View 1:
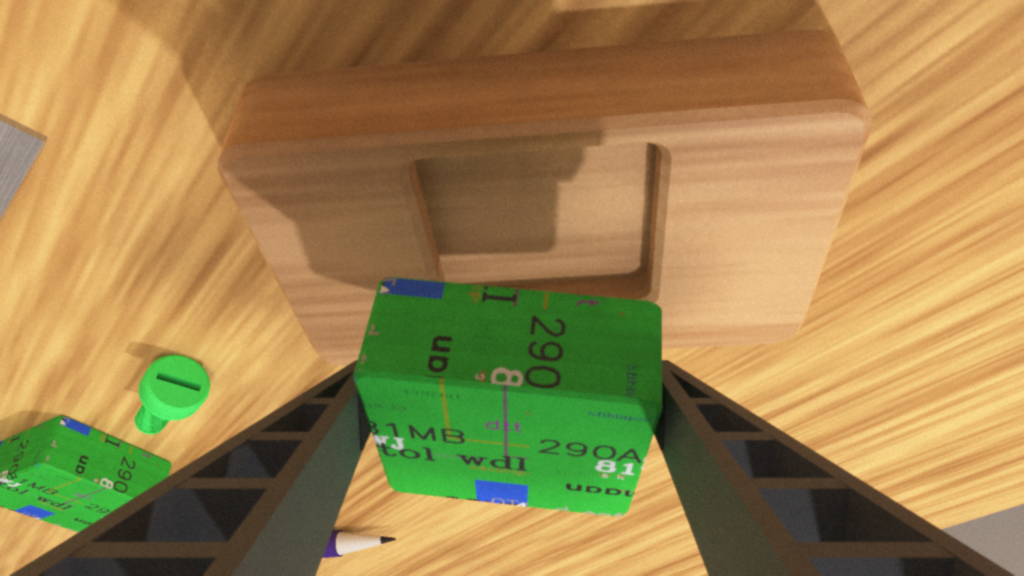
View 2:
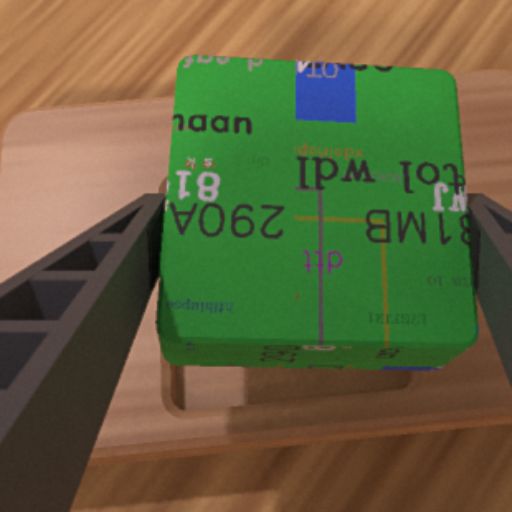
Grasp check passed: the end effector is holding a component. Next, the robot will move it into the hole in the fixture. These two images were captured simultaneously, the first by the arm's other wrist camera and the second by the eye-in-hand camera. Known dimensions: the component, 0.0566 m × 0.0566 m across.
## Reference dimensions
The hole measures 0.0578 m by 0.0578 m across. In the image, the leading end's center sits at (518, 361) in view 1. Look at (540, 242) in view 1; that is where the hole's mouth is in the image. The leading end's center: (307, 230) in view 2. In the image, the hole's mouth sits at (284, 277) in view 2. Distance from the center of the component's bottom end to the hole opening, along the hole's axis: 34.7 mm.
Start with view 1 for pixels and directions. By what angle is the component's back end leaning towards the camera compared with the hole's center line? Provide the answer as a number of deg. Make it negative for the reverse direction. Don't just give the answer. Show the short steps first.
If it were straight, the component would be seen about 57° from end-on
It's seen about 59° from end-on
Its back end leans 59 - 57 = 2° away from the camera, so its leading end points towards the camera
=> -2
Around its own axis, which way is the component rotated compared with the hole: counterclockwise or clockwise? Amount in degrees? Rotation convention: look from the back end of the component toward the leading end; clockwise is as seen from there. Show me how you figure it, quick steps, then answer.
Across its leading end, its midline runs from (398, 349) to (640, 373)
Matched to the hole, that would run from (400, 355) to (641, 367)
So it's rolled about 5° clockwise
=> 5 deg clockwise
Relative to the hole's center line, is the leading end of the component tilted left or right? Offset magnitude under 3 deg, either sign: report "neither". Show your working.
Leading end at (518, 361)
20 mm back along its center line: (507, 442)
If it were straight, that would be at (518, 442)
The difference has a component of 11.2 px left
At about 4.77 px/mm, that's 11.2 / 4.77 = 2.3 mm
Its back end leans asin(2.3 / 20) = 7° that way, so its leading end points right
=> right
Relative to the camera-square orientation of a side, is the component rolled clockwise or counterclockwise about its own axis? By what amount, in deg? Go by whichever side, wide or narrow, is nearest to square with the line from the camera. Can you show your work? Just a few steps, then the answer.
Across its leading end, its midline runs from (398, 349) to (640, 373)
Square to the camera, that would run from (397, 345) to (639, 377)
So it's rolled about 4° counterclockwise
=> 4 deg counterclockwise
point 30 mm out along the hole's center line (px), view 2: (279, 241)
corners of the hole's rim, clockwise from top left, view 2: (165, 179), (384, 159), (417, 386), (170, 411)
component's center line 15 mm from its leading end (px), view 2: (315, 205)
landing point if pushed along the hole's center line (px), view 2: (308, 273)
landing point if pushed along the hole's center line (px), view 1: (517, 244)
